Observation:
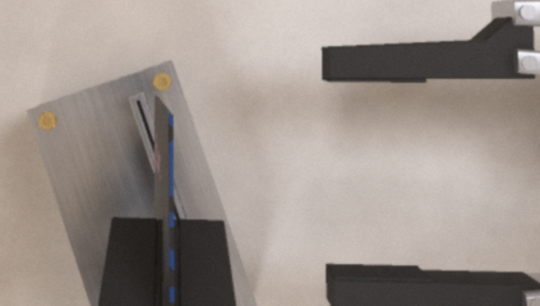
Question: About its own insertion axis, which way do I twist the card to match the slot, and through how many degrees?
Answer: Counterclockwise, through 19 degrees.
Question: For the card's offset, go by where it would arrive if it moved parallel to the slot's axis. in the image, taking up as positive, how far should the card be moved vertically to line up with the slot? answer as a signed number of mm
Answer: -1 mm
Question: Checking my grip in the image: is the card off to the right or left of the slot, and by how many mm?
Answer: Left, 4 mm
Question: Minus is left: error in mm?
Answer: -4 mm
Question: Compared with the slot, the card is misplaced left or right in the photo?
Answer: Left
